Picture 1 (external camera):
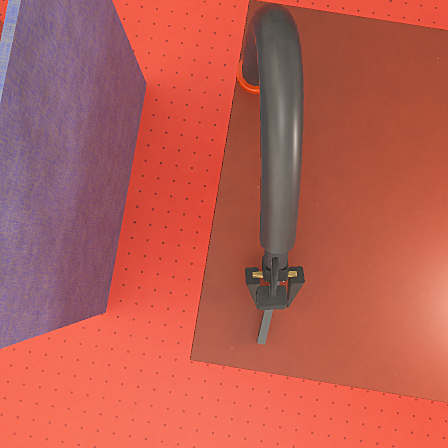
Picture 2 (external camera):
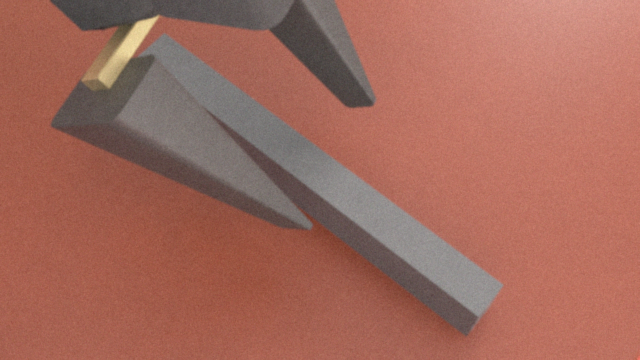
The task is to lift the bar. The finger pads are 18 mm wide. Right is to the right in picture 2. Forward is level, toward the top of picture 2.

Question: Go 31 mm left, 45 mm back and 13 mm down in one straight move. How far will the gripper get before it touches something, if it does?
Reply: About 24 mm
